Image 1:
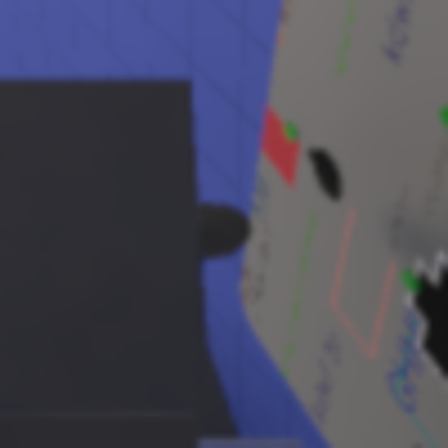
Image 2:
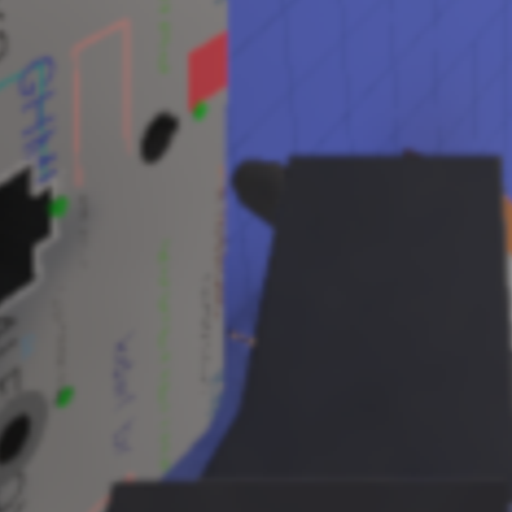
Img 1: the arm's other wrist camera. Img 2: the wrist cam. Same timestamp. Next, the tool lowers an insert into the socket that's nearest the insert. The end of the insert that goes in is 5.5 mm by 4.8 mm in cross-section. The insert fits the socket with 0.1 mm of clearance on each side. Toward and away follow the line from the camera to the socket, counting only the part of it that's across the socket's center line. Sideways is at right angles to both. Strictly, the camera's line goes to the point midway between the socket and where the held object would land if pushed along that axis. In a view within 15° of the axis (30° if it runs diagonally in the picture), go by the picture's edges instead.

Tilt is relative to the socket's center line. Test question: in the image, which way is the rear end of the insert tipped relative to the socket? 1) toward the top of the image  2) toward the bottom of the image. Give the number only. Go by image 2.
2
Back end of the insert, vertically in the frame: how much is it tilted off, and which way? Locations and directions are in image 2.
14°, down
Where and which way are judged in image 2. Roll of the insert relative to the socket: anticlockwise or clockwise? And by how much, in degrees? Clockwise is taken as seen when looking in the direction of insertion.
anticlockwise, 3 degrees
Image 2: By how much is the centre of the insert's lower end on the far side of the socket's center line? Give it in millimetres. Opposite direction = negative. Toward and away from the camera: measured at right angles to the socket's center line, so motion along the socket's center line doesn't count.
-1.6
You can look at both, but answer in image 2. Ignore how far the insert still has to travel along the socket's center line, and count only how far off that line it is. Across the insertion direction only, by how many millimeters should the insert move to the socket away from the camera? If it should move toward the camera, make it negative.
+1.6 mm
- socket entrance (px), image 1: (327, 174)
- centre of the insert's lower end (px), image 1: (242, 226)
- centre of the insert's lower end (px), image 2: (239, 170)
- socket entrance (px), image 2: (157, 137)
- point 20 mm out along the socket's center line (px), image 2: (335, 202)
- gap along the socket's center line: 10.5 mm
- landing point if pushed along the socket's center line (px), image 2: (148, 137)
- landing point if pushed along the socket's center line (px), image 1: (334, 189)
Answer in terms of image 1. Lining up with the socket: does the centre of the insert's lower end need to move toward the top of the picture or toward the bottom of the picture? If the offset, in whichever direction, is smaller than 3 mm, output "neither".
neither
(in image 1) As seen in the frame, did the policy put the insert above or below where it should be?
Below
